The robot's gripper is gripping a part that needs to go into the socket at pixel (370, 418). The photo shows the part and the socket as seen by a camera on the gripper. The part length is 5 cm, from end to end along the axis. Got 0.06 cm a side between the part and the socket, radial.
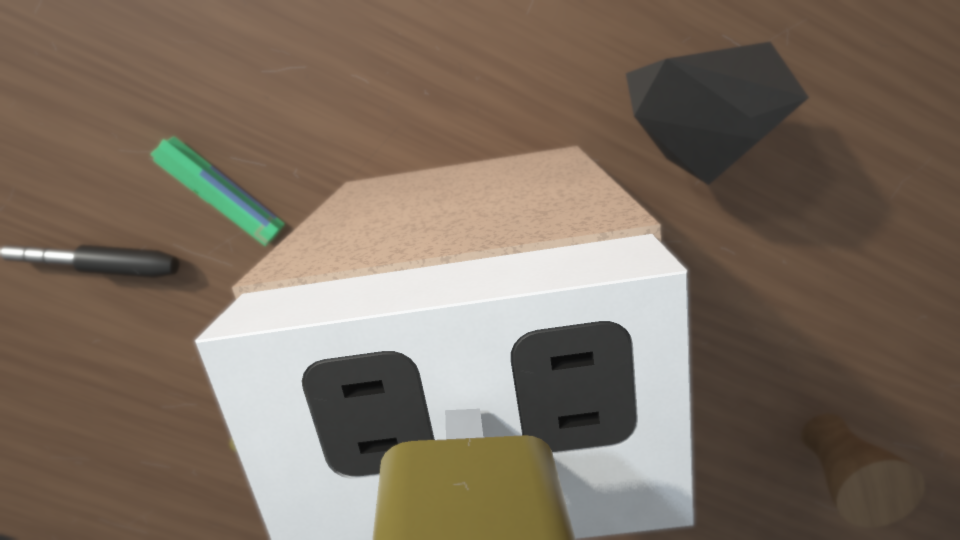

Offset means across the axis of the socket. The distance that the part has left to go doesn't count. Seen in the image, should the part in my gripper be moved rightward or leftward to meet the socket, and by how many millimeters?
Leftward, 17.5 mm

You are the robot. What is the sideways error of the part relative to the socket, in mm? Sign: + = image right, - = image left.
+17.5 mm

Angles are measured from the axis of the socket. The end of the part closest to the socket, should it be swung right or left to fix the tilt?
It should be swung right.

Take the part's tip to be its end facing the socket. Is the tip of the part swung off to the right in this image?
No.

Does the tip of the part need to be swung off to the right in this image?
Yes.

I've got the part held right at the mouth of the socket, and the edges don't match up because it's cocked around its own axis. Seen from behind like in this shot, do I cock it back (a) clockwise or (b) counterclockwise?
b

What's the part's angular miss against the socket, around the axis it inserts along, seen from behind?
9 degrees clockwise

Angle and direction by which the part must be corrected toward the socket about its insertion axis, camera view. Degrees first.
9° counterclockwise

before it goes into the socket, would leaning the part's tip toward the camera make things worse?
yes

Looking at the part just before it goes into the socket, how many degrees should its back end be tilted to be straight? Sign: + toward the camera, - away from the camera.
+4°

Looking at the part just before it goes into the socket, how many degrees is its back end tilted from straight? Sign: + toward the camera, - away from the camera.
-4°
